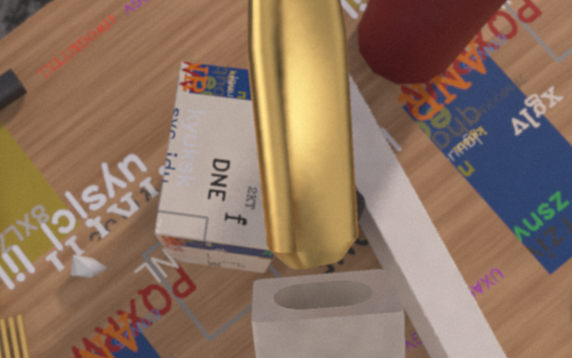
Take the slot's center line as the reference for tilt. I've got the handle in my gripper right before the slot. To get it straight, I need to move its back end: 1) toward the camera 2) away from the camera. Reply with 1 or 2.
1
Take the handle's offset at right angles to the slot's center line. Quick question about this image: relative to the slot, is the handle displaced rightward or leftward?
It's displaced leftward.
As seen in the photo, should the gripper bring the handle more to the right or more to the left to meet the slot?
It should bring it more to the right.
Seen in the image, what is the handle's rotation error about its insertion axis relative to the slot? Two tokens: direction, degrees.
anticlockwise 20
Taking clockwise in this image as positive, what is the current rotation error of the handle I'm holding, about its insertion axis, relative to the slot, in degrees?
-20°
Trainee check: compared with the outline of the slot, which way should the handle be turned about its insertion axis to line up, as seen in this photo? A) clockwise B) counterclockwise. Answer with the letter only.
A
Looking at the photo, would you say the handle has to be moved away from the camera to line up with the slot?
Yes
